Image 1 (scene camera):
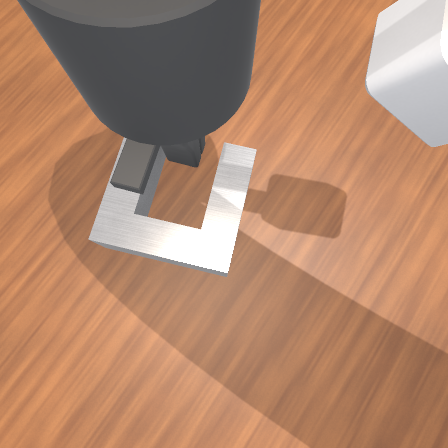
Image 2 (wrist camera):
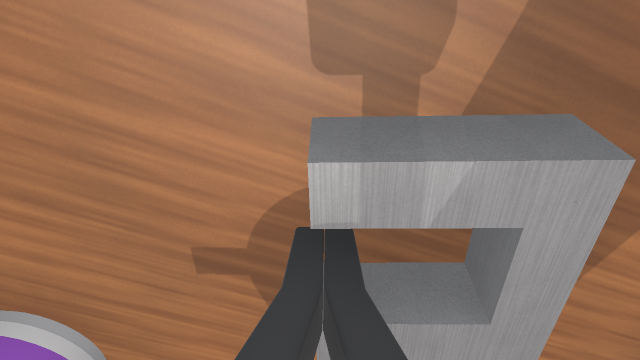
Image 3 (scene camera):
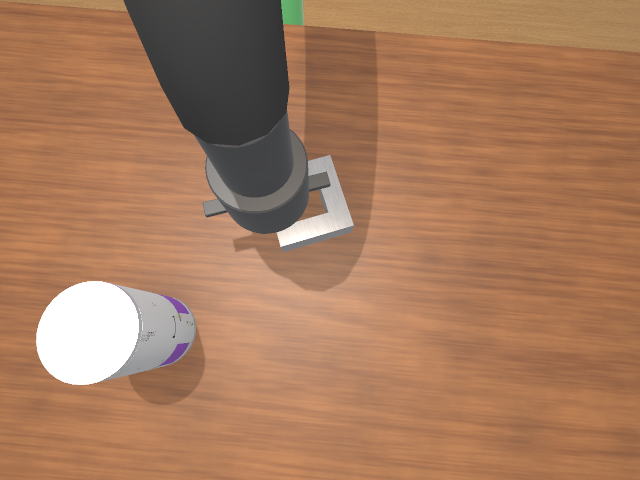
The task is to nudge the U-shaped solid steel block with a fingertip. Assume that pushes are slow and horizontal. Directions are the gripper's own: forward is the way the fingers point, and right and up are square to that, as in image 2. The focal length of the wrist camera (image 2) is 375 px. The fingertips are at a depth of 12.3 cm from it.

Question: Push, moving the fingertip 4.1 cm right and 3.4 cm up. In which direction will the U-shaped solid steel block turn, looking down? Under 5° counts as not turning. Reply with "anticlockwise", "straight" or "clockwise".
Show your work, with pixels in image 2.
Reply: The push goes from (324, 251) to (474, 163).
In image 2, it goes mostly right.
The center of mass is at (450, 248). Projected to the push's height, it's at (447, 240).
The push's line passes above the center of mass.
Pushing right, above the center of mass, turns it clockwise.
Answer: clockwise
